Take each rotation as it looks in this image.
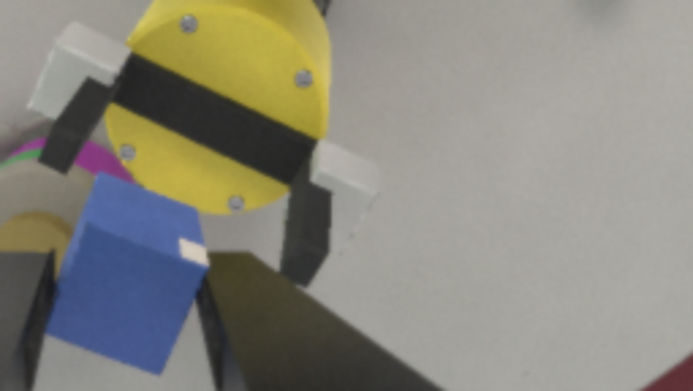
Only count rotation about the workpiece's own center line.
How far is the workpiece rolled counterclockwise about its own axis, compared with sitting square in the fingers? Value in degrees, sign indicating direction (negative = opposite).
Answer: -22
